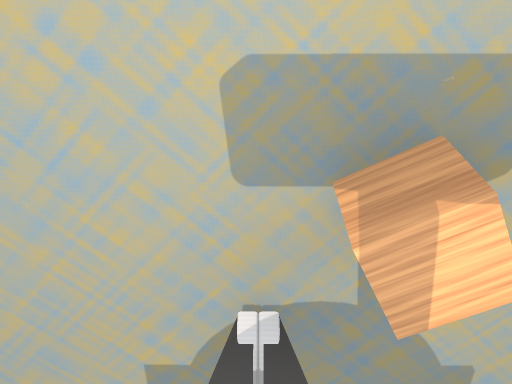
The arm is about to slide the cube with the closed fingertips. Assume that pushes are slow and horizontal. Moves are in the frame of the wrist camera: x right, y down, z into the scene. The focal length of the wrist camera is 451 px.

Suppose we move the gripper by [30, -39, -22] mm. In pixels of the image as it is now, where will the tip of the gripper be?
[375, 194]

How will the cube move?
It slides, and turns clockwise by about 25° (seen from above).

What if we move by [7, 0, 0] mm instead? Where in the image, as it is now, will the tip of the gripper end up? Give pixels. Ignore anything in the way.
[282, 320]
